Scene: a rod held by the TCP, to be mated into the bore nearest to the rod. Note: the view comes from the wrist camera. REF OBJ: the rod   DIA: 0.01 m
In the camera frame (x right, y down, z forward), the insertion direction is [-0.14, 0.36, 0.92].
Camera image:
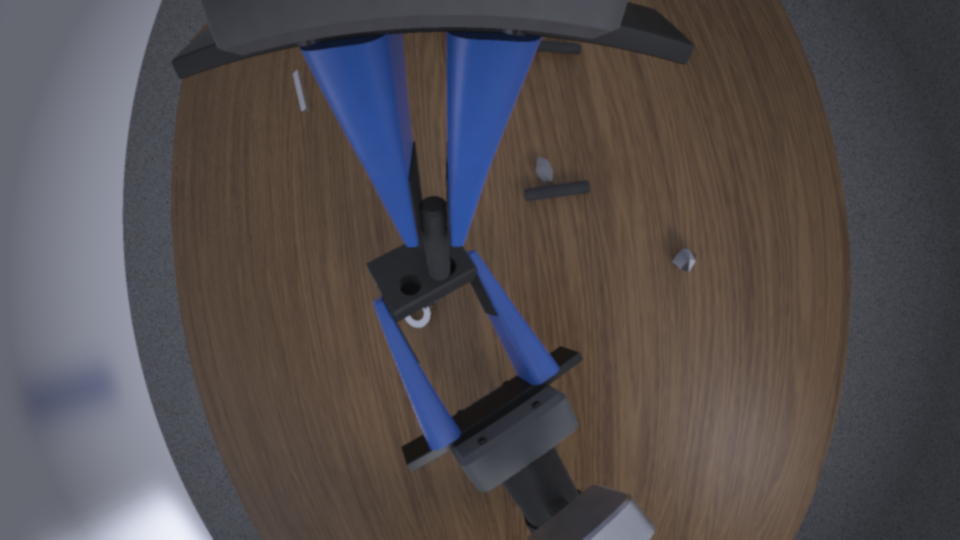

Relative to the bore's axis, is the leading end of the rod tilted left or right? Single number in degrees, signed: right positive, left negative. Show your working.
Leading end at (439, 272)
30 mm back along its center line: (435, 236)
If it were straight, that would be at (441, 244)
The difference has a component of 6.7 px left
At about 2.59 px/mm, that's 6.7 / 2.59 = 2.6 mm
Its back end leans asin(2.6 / 30) = 5° that way, so its leading end points right
=> 5
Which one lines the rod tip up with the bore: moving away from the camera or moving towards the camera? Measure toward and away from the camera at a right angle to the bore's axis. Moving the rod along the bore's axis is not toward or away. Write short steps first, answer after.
Leading end at (439, 272), bore at (445, 265)
Gap along the axis ≈ 1.4 mm
Pushed straight in, it lands at (439, 273)
Its miss has a component of 8.1 px towards the camera
Scale that way ≈ 1.99 px/mm
Offset = 8.1 / 1.99 = 4.1 mm
=> away
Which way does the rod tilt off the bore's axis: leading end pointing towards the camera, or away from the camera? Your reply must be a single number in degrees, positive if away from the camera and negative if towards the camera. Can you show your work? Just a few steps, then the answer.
Leading end at (439, 272)
30 mm back along its center line: (435, 236)
If it were straight, that would be at (441, 244)
The difference has a component of 8.4 px away from the camera
At about 2.34 px/mm, that's 8.4 / 2.34 = 3.6 mm
Its back end leans asin(3.6 / 30) = 7° that way, so its leading end points towards the camera
=> -7
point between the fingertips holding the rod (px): (435, 228)
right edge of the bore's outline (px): (456, 266)
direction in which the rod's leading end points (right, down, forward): [-0.05, 0.47, 0.88]
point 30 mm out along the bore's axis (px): (448, 237)
